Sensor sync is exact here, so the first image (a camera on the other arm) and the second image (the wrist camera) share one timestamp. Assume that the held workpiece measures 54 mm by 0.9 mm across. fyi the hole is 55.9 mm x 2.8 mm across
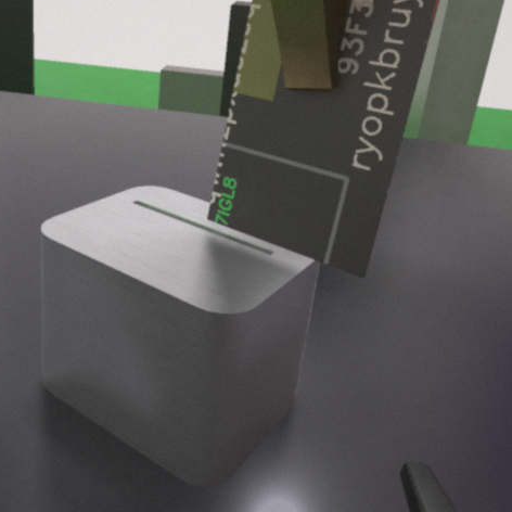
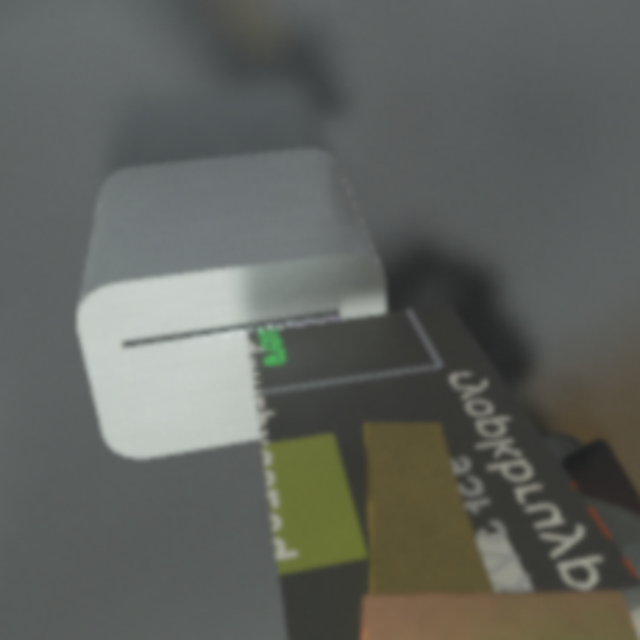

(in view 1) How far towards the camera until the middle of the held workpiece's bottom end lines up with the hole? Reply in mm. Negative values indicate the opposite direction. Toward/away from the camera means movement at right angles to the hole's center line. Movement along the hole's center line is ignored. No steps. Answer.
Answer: -14.1
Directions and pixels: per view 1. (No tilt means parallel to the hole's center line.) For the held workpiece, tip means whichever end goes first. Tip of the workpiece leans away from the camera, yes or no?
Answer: No
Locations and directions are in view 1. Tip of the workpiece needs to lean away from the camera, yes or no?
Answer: Yes
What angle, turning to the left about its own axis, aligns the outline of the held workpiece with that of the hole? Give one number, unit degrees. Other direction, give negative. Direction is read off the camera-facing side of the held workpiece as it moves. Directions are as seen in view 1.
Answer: -1
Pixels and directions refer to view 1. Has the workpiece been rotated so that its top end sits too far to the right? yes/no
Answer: yes
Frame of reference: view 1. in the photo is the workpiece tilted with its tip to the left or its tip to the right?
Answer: left
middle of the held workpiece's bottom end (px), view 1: [279, 246]
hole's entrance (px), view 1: [198, 225]
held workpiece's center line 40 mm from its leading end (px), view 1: [309, 117]
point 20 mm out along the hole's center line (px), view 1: [203, 168]
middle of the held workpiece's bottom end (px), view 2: [350, 318]
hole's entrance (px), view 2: [234, 329]
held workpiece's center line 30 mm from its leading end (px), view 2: [379, 388]
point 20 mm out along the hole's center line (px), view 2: [240, 387]
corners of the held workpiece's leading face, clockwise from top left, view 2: [251, 329], [445, 304], [445, 307], [251, 333]
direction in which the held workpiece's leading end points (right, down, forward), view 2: [-0.19, -0.28, 0.94]
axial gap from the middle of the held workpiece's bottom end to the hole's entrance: 2.8 mm
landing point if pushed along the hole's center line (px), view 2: [348, 311]
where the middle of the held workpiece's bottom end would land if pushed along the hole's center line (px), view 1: [278, 254]
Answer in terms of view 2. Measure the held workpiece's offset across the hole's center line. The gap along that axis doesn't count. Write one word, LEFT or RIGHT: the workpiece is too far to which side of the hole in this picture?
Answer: RIGHT
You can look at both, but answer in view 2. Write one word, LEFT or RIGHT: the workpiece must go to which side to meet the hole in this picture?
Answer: LEFT
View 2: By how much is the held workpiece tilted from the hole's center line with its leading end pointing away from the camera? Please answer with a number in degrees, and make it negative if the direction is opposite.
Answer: 10
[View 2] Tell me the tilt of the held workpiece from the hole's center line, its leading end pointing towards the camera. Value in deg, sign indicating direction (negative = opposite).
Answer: -10
